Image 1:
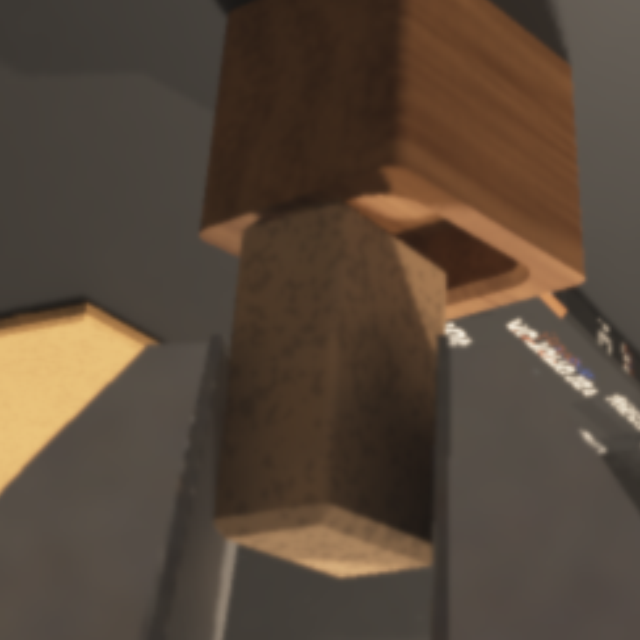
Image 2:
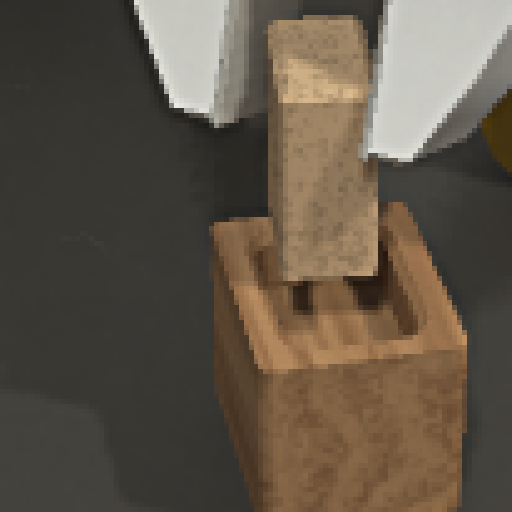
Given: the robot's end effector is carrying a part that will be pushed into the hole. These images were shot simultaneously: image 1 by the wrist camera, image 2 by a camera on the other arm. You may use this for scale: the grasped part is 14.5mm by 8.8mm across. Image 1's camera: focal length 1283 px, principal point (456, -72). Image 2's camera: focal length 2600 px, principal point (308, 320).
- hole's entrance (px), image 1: (398, 258)
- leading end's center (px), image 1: (348, 241)
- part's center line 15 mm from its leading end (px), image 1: (336, 458)
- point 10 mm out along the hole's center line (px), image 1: (394, 392)
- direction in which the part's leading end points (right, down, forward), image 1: [0.00, -0.79, 0.61]
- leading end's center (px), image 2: (321, 242)
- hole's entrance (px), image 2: (335, 282)
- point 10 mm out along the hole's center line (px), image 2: (336, 192)
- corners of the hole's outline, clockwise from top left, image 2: (250, 237), (377, 222), (425, 329), (290, 347)
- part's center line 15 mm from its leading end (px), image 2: (321, 106)
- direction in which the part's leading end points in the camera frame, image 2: [0.00, 0.81, 0.58]
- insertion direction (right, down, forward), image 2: [0.00, 0.81, 0.58]
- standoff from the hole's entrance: 0.7 mm
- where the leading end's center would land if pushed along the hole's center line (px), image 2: (321, 248)
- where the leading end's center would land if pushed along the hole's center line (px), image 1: (348, 232)
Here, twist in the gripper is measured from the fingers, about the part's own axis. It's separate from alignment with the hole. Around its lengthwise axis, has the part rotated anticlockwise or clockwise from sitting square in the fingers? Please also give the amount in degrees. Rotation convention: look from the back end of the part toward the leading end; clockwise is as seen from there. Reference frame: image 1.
anticlockwise, 29.6 deg
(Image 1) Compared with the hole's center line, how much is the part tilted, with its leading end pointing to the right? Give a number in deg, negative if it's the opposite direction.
0.0
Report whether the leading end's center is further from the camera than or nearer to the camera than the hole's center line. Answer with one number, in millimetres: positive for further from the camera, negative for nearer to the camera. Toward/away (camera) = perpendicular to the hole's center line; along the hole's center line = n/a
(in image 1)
-4.4
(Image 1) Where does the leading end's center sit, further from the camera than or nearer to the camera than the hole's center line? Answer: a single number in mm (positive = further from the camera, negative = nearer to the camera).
-4.4
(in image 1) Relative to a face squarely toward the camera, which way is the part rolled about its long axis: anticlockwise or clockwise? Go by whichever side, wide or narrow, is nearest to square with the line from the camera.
anticlockwise
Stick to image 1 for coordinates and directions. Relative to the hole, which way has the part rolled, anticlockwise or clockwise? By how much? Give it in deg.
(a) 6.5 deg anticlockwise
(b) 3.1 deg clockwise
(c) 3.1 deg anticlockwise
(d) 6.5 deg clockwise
d
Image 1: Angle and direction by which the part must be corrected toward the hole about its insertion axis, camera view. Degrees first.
6.5° counterclockwise
